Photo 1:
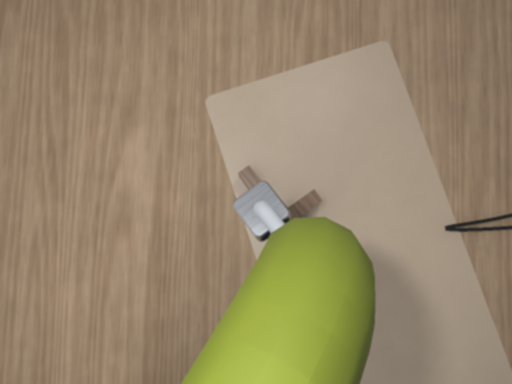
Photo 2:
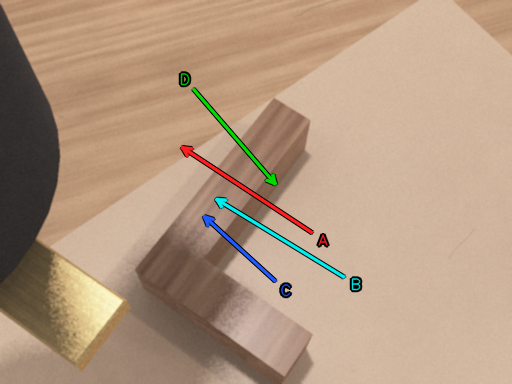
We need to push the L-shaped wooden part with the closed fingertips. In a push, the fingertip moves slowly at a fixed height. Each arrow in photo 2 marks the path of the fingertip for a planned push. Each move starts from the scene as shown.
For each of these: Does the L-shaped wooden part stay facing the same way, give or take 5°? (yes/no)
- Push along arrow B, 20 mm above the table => no
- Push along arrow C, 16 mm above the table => yes
